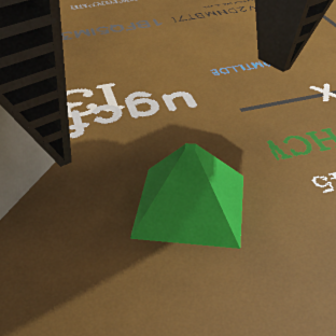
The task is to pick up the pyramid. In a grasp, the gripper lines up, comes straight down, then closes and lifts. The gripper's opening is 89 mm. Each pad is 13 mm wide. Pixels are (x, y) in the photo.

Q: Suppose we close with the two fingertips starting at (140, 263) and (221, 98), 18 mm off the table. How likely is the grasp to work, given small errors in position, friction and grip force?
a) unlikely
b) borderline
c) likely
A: b
